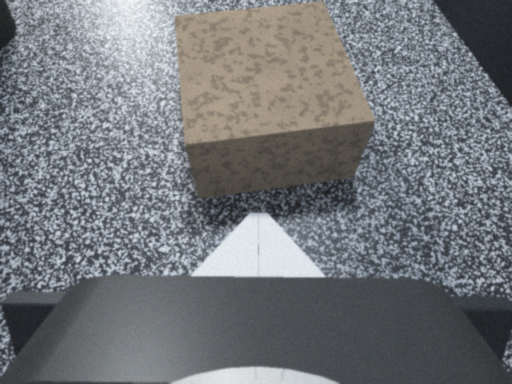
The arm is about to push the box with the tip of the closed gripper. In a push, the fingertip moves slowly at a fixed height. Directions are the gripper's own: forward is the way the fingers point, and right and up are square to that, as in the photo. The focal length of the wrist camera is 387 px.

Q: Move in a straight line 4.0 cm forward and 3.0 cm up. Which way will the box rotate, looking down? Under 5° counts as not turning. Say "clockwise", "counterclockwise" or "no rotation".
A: no rotation
